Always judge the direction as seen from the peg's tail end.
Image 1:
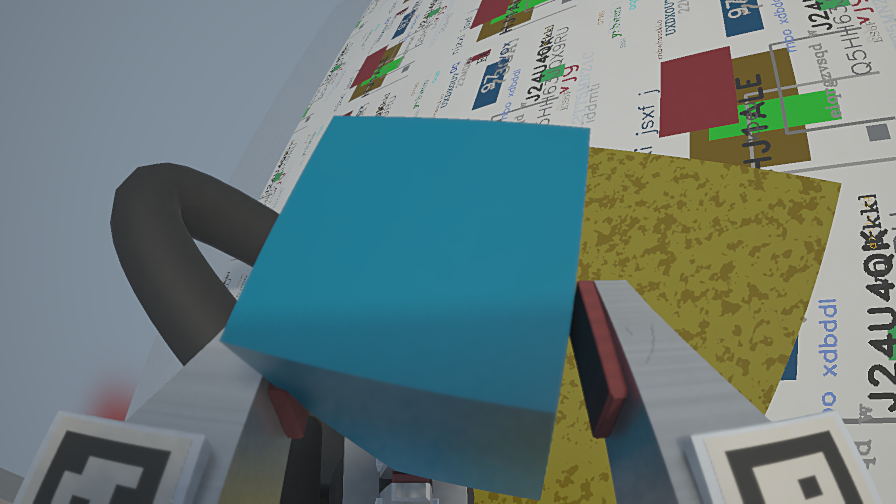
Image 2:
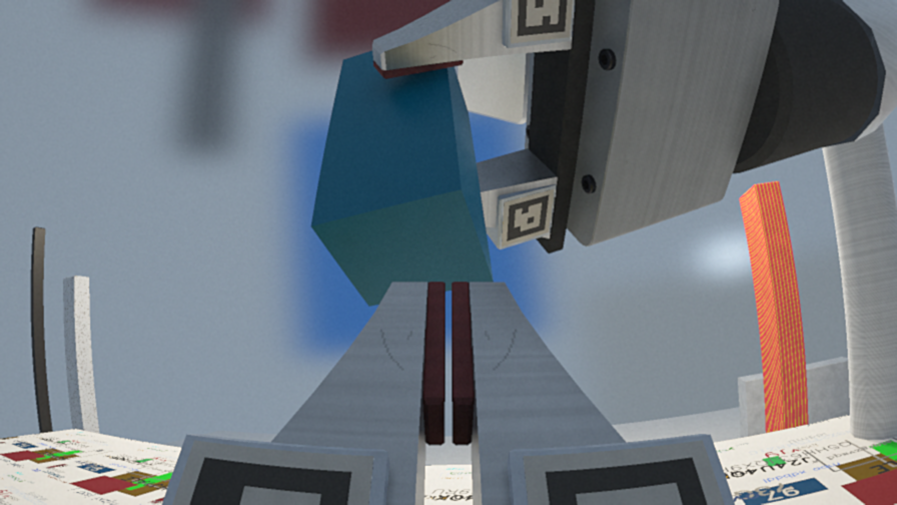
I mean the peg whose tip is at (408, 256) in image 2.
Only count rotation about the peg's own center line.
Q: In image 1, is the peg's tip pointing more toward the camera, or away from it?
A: away
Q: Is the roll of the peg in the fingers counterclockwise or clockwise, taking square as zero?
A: clockwise
